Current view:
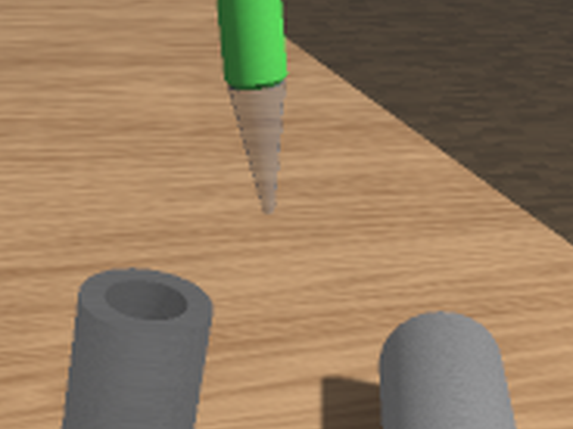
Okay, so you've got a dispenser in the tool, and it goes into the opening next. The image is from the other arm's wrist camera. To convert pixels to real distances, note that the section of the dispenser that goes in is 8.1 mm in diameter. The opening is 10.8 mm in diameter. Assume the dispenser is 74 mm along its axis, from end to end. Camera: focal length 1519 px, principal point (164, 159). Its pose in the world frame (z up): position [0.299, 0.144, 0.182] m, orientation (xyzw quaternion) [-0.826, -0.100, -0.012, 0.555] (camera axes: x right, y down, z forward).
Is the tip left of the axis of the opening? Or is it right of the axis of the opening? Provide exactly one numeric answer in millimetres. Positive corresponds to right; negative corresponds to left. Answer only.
+14

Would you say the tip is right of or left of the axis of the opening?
right

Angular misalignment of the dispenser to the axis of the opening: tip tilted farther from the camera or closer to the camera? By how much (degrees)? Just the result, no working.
4.6° closer

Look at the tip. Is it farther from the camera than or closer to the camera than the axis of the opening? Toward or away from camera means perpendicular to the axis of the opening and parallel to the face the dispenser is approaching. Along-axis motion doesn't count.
farther

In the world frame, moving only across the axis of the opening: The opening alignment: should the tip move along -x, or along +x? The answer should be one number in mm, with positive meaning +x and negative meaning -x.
-13

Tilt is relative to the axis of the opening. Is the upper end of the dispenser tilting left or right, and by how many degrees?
Left, 14.2 degrees

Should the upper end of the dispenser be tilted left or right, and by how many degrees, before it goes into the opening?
Right, 14.2 degrees

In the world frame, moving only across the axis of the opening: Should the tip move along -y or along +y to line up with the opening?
-y

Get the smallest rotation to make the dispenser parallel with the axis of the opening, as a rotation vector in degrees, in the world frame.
[4, 14, 0]

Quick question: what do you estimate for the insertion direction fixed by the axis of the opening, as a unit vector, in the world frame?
[0.00, 0.00, -1.00]

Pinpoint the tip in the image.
(268, 212)

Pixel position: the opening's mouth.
(146, 299)

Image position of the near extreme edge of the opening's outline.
(141, 319)

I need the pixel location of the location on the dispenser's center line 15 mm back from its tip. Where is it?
(259, 111)

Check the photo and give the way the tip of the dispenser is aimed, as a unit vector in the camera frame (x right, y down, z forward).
[0.11, 0.95, 0.29]

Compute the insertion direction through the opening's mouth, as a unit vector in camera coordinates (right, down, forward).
[-0.13, 0.91, 0.38]
